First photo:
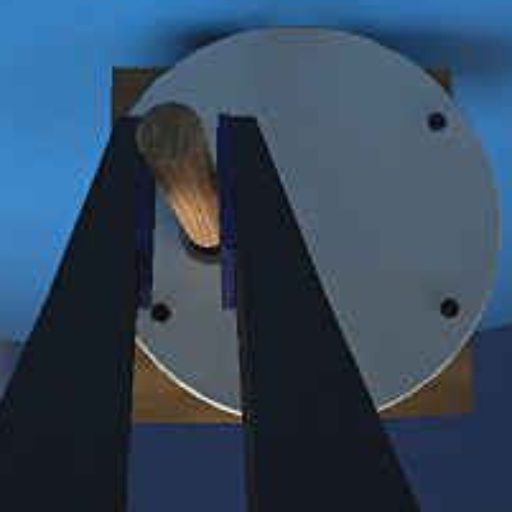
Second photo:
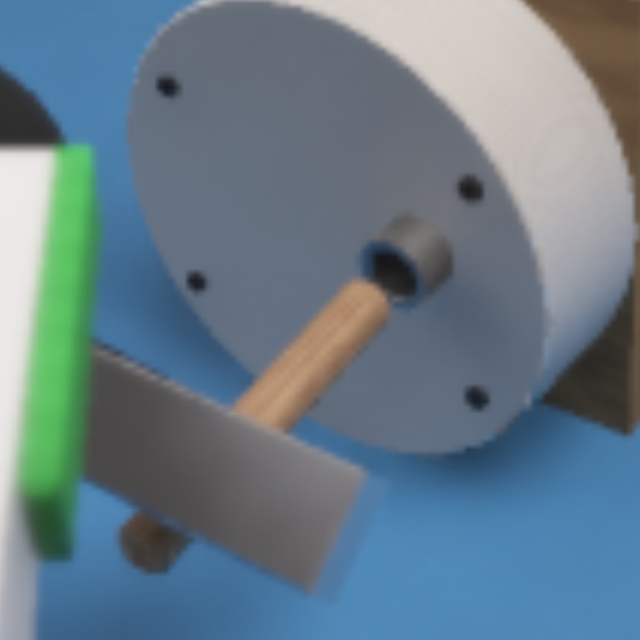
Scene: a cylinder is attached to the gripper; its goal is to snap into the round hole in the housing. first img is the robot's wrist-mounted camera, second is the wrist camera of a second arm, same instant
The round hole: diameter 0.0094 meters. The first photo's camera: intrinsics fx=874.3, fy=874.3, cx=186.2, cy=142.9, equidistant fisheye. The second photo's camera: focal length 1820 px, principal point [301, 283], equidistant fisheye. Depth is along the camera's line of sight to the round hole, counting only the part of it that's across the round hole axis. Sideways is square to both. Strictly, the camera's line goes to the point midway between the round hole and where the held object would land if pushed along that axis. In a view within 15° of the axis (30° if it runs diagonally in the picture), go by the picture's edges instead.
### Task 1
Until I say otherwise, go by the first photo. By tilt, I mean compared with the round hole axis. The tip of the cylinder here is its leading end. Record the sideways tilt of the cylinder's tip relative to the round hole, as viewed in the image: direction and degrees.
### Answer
Right, 6°

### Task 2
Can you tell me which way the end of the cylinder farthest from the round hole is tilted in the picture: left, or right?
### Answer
Left

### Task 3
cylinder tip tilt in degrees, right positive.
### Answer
6
